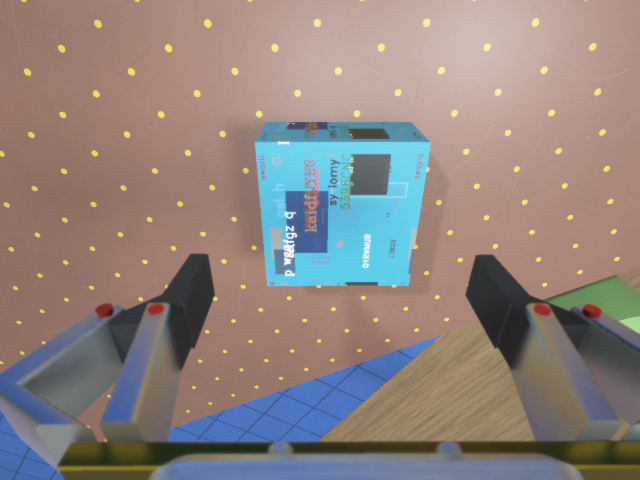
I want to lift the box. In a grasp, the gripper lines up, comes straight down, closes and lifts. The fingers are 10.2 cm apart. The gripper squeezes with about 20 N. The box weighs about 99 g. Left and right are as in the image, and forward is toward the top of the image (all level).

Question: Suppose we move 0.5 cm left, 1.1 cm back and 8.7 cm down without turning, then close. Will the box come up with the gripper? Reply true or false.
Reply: false

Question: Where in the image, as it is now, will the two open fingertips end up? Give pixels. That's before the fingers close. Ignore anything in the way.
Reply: (242, 206) and (408, 206)

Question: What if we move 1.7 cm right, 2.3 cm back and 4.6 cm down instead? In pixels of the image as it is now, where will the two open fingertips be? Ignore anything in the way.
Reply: (272, 259) and (463, 260)

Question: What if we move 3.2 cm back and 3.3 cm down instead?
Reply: (236, 288) and (434, 288)

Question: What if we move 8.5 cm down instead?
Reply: (247, 190) and (418, 191)

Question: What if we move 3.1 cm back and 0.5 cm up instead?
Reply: (218, 340) and (458, 340)

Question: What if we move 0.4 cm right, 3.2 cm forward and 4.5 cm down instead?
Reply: (233, 158) and (457, 160)

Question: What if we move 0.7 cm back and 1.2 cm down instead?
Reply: (221, 272) and (456, 272)

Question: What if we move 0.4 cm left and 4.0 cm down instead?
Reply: (224, 226) and (432, 227)
